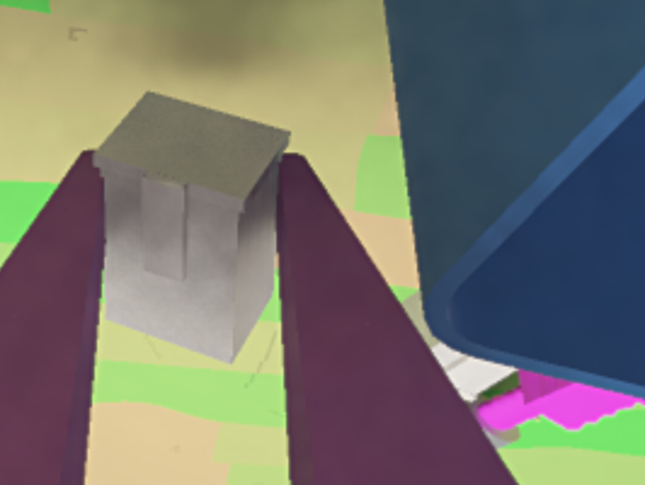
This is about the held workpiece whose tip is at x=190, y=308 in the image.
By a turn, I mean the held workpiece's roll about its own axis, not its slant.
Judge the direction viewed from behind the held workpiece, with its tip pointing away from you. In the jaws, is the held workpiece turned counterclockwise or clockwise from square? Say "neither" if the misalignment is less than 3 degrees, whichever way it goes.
clockwise
